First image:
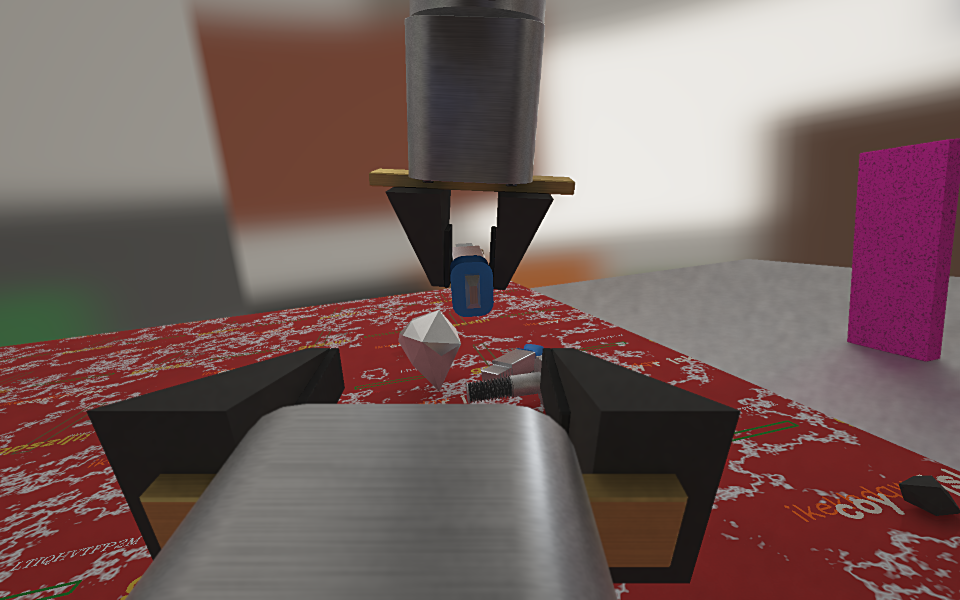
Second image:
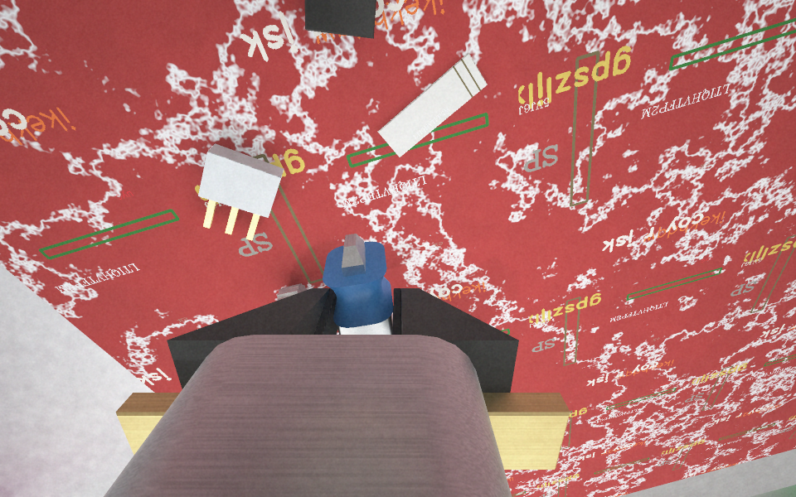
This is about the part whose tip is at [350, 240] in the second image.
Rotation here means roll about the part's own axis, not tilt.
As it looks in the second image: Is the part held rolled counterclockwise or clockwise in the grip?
Counterclockwise

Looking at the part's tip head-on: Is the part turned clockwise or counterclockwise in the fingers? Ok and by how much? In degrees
Counterclockwise, 4.9°

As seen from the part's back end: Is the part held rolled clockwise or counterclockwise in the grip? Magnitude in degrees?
Clockwise, 4.9°

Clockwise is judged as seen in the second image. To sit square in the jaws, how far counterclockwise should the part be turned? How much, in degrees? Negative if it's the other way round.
-4.9
